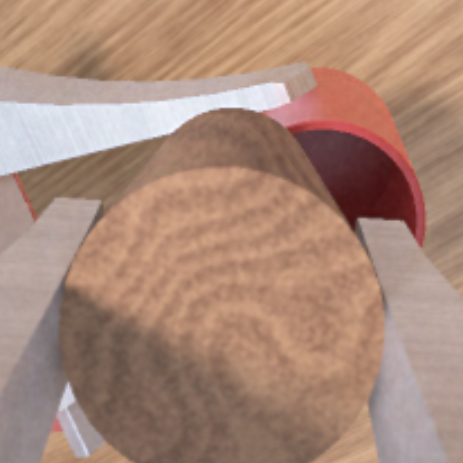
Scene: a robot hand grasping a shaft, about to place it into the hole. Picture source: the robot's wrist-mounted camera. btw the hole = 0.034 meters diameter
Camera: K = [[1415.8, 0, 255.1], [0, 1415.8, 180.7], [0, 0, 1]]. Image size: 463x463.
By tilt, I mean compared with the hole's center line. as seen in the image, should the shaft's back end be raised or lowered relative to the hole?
it should be lowered.
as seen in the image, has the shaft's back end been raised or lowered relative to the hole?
it's been raised.
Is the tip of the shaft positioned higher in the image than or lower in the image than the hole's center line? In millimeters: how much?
Higher, 6.8 mm
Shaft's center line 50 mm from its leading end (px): (229, 221)
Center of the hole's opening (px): (322, 221)
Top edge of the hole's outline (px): (323, 129)
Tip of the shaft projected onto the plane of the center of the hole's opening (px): (232, 184)
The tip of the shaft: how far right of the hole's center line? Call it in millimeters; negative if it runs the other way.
-16.4
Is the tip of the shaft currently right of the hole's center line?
No
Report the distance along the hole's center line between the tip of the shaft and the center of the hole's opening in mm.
Hard to tell from nearly end-on: roughly 0 to 11 mm. A look from the side would settle it.
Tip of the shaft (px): (231, 187)
